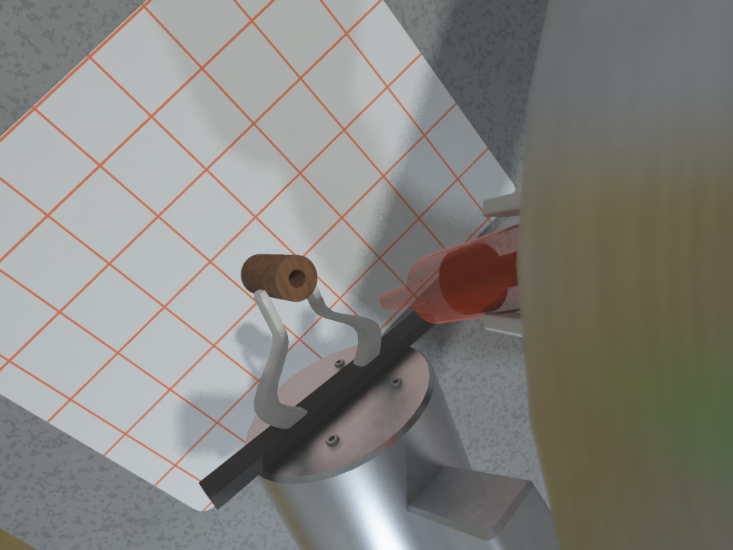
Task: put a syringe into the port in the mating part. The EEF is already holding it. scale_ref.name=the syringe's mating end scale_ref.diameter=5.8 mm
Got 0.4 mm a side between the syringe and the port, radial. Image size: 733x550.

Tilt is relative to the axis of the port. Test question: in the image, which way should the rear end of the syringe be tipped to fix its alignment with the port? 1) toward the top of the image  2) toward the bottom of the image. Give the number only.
2
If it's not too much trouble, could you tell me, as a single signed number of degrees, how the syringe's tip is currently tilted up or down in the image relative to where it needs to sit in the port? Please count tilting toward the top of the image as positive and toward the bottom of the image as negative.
-13°
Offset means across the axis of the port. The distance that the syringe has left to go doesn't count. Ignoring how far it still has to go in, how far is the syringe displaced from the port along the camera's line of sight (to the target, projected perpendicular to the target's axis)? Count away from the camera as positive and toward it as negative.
+2.1 mm
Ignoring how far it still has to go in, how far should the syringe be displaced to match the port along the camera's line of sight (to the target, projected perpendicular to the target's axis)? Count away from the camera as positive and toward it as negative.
-2.1 mm
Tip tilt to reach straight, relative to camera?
6° toward the camera.
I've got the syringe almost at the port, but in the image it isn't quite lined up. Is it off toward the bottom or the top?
bottom
